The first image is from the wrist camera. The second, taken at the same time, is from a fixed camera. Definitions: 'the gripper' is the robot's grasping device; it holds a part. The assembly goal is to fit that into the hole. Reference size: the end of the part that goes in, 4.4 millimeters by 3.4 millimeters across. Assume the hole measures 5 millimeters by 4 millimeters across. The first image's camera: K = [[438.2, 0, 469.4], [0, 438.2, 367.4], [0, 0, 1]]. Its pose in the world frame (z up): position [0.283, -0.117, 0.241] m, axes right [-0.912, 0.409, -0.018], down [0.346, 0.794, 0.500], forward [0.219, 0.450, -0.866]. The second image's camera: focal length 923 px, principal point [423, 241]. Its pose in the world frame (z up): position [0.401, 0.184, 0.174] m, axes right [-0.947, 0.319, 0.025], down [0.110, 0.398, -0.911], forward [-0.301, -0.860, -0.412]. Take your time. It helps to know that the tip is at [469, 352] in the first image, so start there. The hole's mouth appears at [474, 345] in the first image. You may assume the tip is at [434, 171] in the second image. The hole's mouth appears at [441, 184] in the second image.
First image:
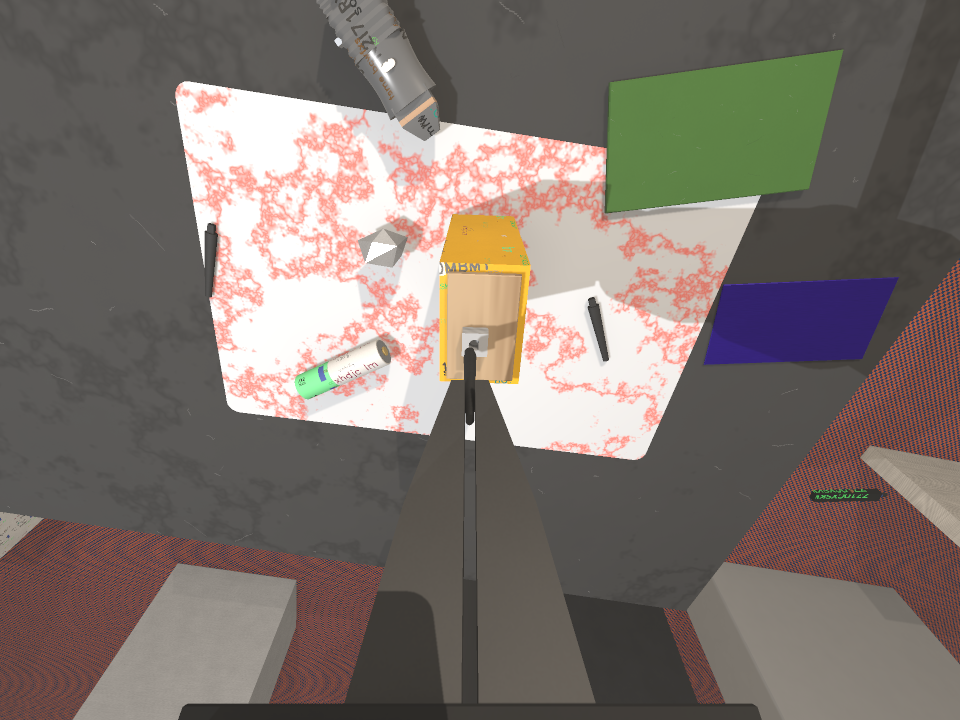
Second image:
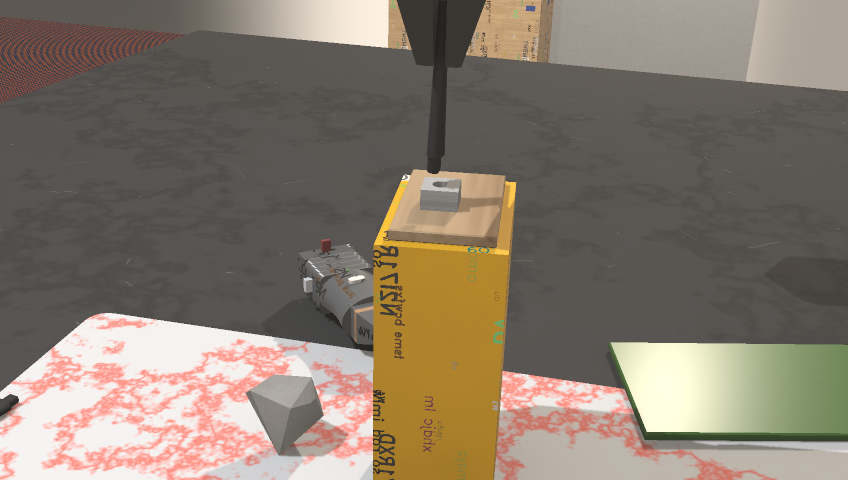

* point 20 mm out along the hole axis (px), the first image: [474, 370]
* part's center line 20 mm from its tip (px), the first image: [469, 376]
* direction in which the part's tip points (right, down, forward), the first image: [0.00, -0.47, 0.88]
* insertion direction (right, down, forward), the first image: [0.02, -0.50, 0.87]
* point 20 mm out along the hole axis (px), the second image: [443, 115]
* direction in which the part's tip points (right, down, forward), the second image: [-0.05, 0.92, 0.38]
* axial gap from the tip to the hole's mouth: 0.40 cm
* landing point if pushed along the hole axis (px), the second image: [434, 185]
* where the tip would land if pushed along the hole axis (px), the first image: [470, 347]

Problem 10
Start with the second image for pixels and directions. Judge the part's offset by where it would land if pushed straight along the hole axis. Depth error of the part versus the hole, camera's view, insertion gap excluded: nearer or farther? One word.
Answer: nearer

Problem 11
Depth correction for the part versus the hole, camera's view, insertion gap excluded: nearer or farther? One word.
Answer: farther

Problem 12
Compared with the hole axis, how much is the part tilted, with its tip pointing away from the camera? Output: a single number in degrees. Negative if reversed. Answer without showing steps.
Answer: -2

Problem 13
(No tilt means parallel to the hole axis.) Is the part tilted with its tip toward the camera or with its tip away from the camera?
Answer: It's tilted 2° with its tip toward the camera.

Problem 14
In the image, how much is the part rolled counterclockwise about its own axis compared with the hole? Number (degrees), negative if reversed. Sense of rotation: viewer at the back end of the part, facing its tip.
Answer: -6

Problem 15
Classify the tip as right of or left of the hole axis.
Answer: left

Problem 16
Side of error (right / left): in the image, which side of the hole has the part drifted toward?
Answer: Left
